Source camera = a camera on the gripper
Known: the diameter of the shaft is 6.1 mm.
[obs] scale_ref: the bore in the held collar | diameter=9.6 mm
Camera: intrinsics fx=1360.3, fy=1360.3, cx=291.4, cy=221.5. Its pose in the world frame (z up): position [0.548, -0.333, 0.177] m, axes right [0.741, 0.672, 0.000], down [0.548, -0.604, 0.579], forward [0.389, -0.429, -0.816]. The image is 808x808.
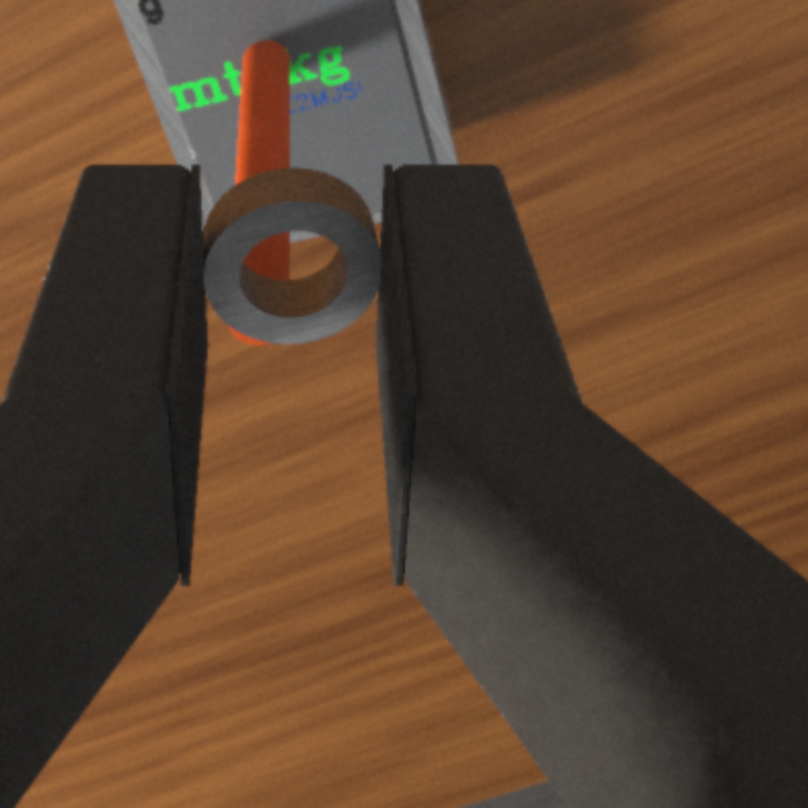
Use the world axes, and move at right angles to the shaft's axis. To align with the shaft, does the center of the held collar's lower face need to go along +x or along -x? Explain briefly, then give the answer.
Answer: Move right ≈ -2.7 mm, along [0.76, 0.65, 0.00]
Move farther from the camera ≈ 11.8 mm, along [0.65, -0.76, 0.00]
x: -2.7 × 0.76 + 11.8 × 0.65 = 5.6 mm
Answer: +x
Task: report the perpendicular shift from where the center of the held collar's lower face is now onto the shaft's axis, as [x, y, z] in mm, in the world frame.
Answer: [5.7, -10.7, 0.0]
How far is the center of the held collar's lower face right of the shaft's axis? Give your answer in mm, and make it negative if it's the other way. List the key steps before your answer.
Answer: Leading end at (288, 238), shaft at (258, 321)
Gap along the axis ≈ 2.5 mm
Pushed straight on, it lands at (288, 222)
Its miss has a component of 28.3 px right
Scale that way ≈ 10.53 px/mm
Offset = 28.3 / 10.53 = 2.7 mm
Answer: 2.7
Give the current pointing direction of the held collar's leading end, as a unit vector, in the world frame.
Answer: [-0.06, -0.06, -1.00]
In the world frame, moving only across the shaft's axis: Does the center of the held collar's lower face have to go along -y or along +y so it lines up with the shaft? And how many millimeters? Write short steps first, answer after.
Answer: Move right ≈ -2.7 mm, along [0.76, 0.65, 0.00]
Move farther from the camera ≈ 11.8 mm, along [0.65, -0.76, 0.00]
y: -2.7 × 0.65 + 11.8 × -0.76 = -10.7 mm
Answer: -y, 10.7 mm
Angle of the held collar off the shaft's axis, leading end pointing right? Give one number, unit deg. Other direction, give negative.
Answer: -5
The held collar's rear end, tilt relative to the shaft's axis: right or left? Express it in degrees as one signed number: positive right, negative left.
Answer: 5
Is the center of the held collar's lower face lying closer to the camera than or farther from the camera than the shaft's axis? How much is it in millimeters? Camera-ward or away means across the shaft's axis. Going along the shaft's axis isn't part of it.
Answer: Closer, 11.8 mm
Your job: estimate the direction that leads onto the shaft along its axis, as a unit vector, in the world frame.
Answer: [0.00, 0.00, -1.00]
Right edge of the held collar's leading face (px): (374, 235)
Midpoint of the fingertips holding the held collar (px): (291, 258)
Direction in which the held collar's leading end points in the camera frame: [-0.08, -0.58, 0.81]
